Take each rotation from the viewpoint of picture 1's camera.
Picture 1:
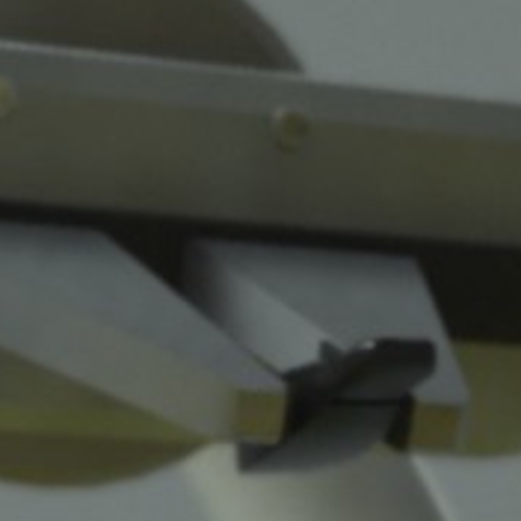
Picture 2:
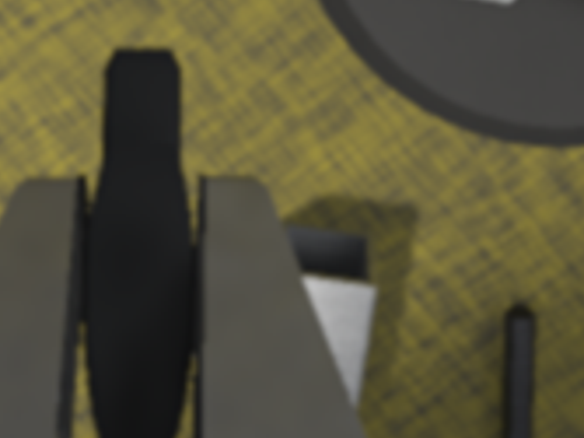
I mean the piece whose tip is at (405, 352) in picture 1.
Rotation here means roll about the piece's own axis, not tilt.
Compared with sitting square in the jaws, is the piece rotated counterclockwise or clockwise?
counterclockwise
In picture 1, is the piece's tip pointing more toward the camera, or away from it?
toward
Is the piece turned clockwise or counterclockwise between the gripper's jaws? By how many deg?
counterclockwise, 4°
